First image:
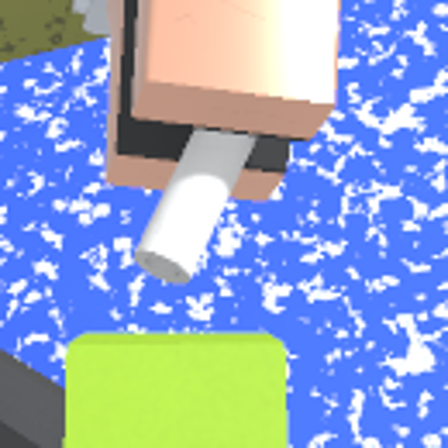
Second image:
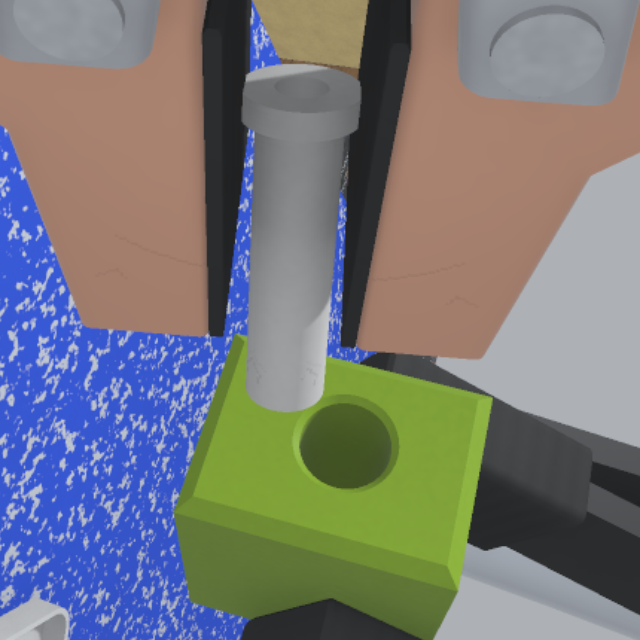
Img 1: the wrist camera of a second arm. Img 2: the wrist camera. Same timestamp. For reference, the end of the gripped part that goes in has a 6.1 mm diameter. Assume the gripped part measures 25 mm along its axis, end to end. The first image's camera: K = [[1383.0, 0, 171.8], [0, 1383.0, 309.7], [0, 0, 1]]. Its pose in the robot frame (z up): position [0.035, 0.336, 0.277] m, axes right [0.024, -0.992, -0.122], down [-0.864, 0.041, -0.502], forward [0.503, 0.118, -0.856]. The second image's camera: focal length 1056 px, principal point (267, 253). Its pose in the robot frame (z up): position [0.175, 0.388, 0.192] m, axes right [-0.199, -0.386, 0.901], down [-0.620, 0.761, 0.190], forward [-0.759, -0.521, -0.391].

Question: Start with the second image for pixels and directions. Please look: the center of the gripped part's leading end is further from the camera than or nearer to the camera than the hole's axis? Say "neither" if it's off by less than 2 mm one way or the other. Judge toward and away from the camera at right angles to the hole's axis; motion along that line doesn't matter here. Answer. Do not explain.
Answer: neither
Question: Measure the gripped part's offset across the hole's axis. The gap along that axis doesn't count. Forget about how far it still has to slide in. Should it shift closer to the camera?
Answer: No
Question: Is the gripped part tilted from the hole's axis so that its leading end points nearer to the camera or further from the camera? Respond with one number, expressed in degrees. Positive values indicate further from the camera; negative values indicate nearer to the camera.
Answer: -24
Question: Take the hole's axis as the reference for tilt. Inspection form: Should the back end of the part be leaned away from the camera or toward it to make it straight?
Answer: The back end should be leaned 24° toward the camera.
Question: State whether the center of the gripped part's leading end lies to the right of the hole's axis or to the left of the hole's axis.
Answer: Left
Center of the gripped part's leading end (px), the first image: (161, 267)
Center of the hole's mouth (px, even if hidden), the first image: (181, 365)
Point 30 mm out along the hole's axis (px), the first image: (180, 69)
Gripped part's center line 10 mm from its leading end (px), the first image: (201, 184)
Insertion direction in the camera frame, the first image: [0.00, 0.95, -0.30]
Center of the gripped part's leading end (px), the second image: (284, 386)
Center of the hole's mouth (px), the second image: (345, 442)
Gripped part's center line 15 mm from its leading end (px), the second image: (294, 218)
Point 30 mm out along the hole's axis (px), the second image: (377, 245)
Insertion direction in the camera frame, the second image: [-0.01, 0.56, 0.83]
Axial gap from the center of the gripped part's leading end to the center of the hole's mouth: 11.3 mm
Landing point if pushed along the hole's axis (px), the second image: (282, 446)
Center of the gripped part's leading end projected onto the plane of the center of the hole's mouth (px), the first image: (161, 379)
